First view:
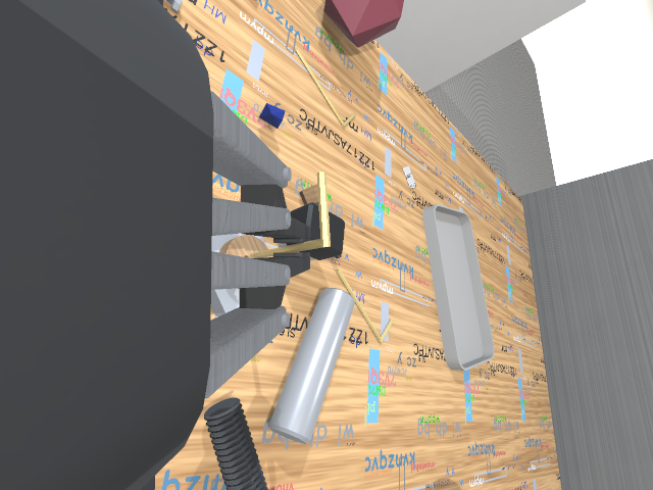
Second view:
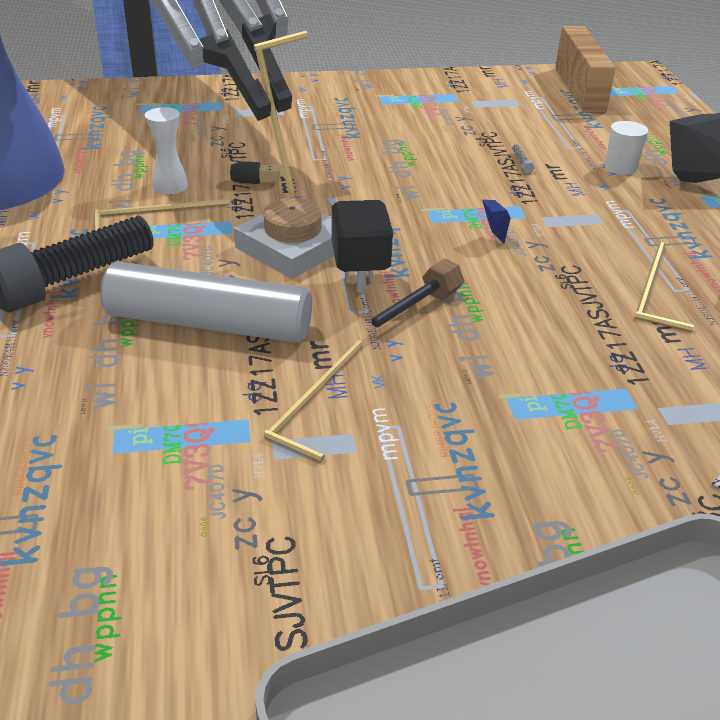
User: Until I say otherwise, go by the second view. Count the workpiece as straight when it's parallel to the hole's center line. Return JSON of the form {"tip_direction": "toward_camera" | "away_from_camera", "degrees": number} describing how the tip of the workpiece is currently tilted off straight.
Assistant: {"tip_direction": "toward_camera", "degrees": 11}
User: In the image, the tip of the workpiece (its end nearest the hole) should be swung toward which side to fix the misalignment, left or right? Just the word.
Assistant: left
